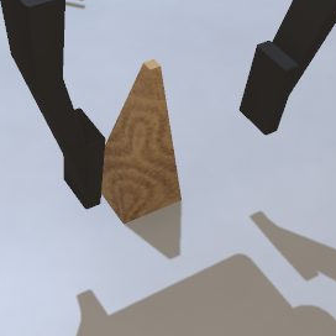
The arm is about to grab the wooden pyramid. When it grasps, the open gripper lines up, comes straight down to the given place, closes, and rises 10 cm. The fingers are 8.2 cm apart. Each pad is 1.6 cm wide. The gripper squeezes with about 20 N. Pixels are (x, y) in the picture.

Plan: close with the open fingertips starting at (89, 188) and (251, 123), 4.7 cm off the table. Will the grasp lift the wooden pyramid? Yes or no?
No
